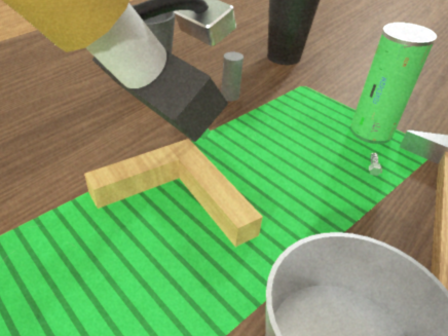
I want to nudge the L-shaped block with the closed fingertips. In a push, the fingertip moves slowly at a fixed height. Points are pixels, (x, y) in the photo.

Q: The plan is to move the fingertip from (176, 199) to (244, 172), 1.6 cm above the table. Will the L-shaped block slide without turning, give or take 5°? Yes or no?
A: No

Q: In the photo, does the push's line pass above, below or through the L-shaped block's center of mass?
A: Below it
